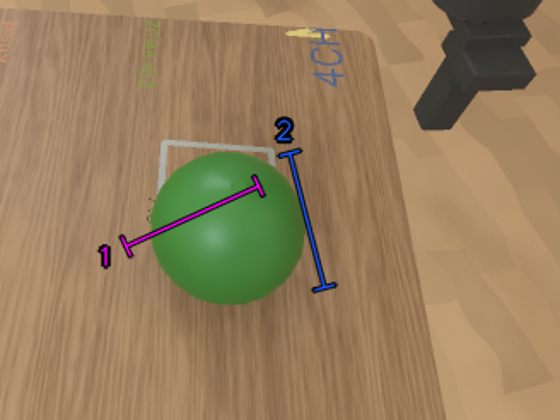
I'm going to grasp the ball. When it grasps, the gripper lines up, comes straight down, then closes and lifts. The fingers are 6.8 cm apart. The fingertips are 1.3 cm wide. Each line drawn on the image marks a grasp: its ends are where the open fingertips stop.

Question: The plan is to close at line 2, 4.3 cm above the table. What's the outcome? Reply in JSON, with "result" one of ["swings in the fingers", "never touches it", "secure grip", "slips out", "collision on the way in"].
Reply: {"result": "slips out"}
